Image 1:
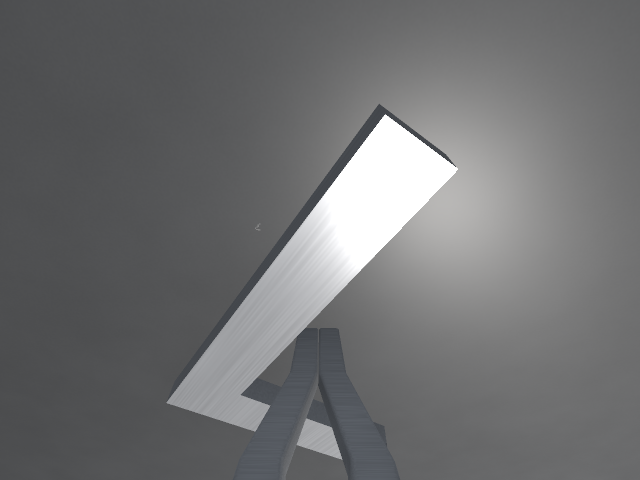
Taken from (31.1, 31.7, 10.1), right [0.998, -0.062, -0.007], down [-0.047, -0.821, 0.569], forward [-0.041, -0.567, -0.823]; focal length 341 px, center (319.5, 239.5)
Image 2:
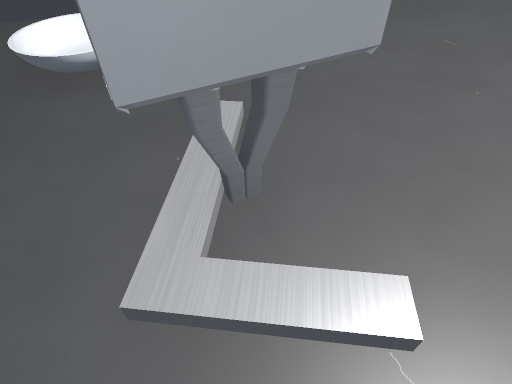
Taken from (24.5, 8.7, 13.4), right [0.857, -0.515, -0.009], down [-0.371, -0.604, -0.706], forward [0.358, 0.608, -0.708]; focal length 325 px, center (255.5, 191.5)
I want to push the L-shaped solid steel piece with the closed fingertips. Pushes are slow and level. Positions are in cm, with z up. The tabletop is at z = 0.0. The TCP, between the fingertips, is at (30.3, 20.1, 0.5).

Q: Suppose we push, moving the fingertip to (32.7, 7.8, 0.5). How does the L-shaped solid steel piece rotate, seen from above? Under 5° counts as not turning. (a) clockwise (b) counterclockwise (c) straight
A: a

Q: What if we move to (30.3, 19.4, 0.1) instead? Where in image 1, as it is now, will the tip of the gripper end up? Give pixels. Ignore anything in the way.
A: (319, 339)
